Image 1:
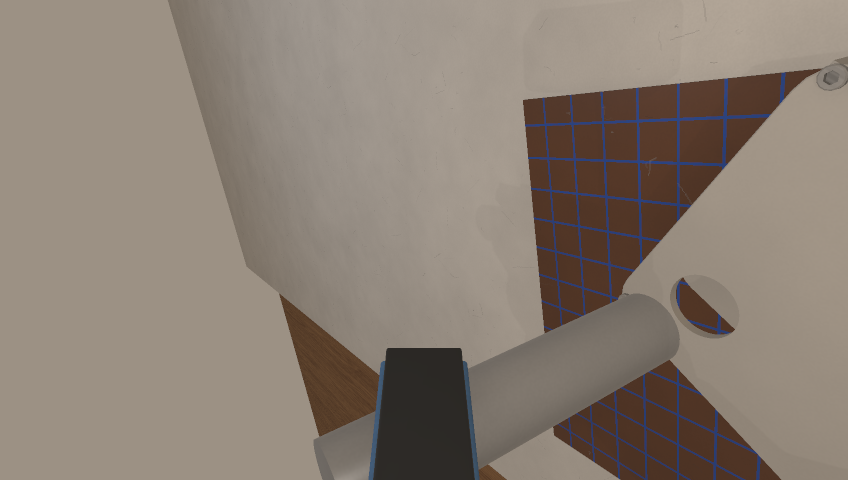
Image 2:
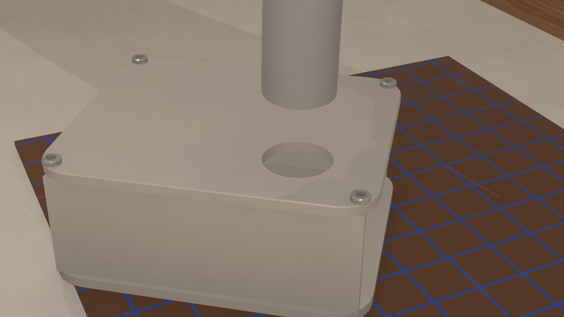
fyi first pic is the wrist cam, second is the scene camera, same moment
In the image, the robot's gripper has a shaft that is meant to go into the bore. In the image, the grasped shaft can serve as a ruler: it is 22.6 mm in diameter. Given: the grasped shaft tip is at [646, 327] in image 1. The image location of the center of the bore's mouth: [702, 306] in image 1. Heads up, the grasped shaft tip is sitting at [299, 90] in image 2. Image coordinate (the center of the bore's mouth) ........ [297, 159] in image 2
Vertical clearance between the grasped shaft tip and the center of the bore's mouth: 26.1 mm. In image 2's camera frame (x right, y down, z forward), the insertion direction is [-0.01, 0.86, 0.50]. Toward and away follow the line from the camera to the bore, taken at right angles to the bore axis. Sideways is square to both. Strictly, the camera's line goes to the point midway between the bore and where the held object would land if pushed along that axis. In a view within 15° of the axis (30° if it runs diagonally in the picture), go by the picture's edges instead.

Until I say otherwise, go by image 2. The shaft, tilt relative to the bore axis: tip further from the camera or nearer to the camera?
further
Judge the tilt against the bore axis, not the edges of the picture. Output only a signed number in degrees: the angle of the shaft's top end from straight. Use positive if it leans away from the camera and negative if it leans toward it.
-4
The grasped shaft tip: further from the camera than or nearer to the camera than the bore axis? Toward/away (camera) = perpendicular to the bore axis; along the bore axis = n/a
nearer
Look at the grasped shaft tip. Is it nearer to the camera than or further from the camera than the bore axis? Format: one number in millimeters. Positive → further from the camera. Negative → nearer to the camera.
-4
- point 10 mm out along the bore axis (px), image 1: [685, 317]
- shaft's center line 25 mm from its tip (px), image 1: [589, 356]
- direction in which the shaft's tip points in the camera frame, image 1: [0.86, -0.26, 0.43]
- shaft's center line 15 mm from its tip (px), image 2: [300, 45]
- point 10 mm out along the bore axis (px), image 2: [298, 131]
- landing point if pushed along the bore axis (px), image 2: [297, 165]
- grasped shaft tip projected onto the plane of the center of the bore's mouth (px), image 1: [692, 298]
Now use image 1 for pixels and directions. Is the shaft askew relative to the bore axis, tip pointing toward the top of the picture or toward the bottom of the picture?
down
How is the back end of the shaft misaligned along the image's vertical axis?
Tilted up
